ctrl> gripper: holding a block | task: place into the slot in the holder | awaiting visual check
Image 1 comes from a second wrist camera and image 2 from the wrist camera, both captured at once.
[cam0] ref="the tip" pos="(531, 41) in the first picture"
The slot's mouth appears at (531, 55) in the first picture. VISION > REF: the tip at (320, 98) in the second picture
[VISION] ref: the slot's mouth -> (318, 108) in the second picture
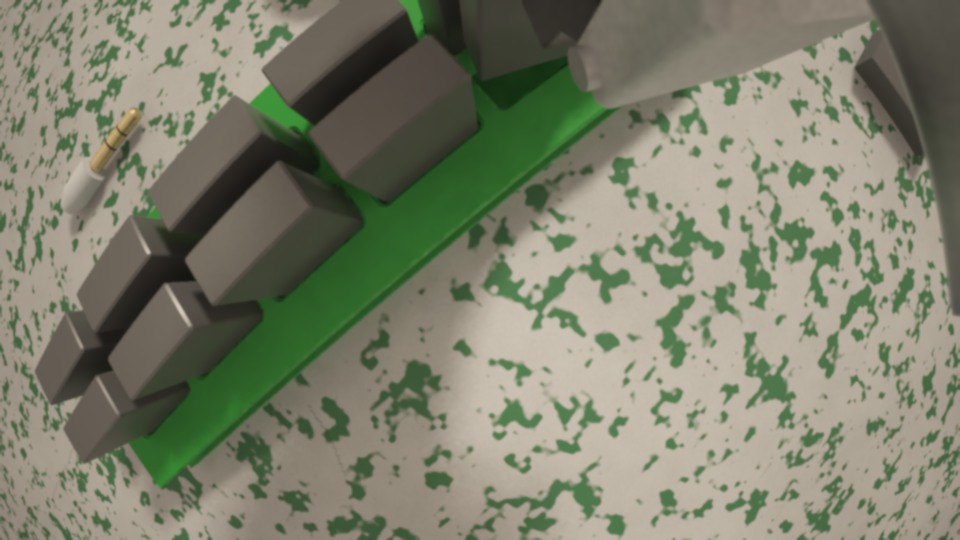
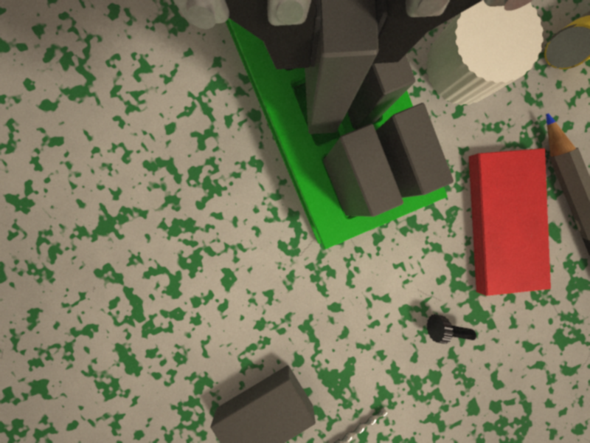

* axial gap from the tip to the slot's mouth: 8 mm
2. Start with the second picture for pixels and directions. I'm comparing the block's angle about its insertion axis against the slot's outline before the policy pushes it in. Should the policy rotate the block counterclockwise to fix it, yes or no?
Yes.
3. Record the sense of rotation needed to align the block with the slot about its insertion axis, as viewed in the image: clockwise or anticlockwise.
anticlockwise
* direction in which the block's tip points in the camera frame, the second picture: [0.00, -0.05, 1.00]
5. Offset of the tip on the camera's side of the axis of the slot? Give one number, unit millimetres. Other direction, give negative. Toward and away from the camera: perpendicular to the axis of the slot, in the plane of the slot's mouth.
-1
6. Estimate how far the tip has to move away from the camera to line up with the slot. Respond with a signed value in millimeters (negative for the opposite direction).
-1
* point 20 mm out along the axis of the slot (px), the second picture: (326, 81)
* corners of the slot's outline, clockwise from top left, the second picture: (291, 82), (318, 71), (344, 134), (317, 145)
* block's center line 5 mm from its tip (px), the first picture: (533, 32)
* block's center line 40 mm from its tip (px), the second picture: (340, 11)
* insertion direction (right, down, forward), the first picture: [0.03, 0.00, 1.00]
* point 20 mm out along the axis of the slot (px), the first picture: (537, 12)
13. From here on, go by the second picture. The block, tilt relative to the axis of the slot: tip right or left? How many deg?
right, 2.5 deg
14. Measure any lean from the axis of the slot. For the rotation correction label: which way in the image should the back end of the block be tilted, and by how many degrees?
Right, 2.5°
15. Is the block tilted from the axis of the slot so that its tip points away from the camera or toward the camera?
away
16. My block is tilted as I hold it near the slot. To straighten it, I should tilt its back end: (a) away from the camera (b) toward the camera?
a
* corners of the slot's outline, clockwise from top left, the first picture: (466, 71), (558, 7), (593, 42), (501, 109)
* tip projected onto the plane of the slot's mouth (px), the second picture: (318, 107)
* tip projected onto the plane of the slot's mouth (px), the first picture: (529, 56)
